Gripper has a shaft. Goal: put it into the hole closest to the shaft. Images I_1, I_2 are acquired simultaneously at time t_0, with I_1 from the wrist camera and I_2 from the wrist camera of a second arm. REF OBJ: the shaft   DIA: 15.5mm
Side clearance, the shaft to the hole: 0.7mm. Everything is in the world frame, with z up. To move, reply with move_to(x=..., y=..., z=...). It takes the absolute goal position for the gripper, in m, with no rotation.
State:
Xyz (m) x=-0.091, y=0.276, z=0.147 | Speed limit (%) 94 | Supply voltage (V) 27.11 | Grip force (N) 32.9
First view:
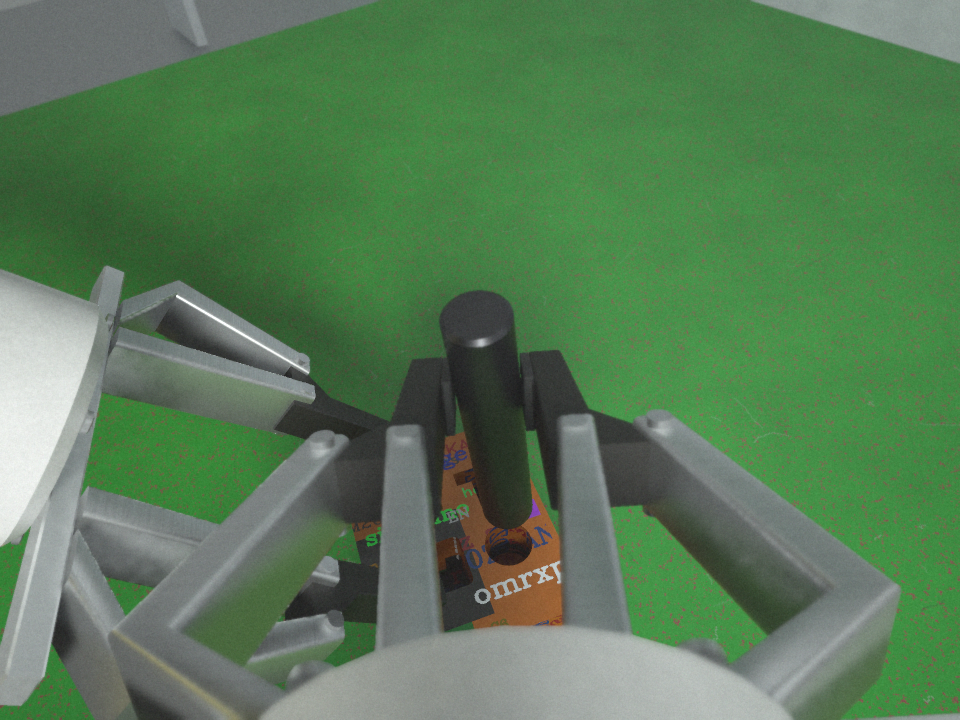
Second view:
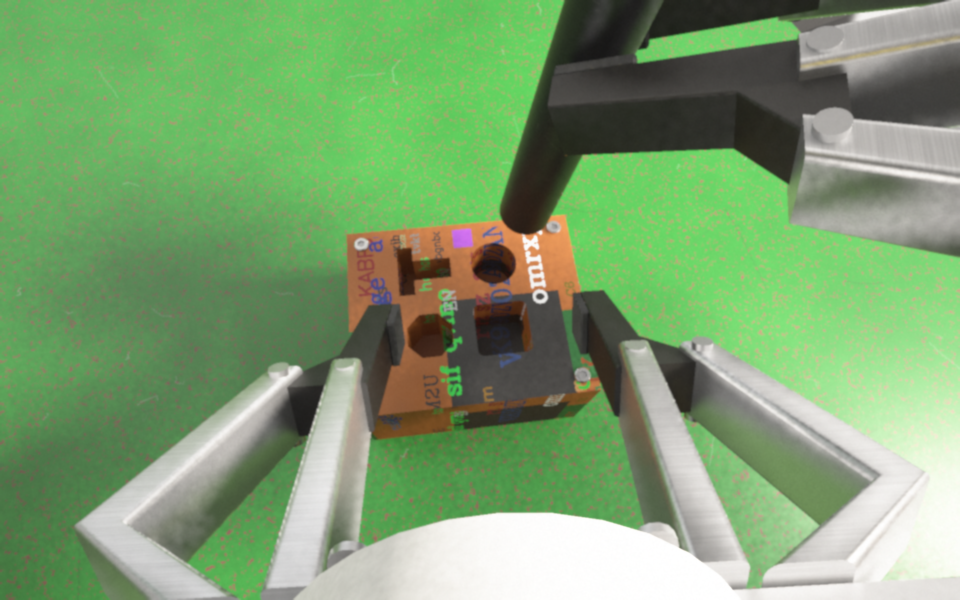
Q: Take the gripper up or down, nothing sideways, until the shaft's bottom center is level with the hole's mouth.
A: move_to(x=-0.091, y=0.276, z=0.110)
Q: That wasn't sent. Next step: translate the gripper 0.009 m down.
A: move_to(x=-0.091, y=0.276, z=0.138)
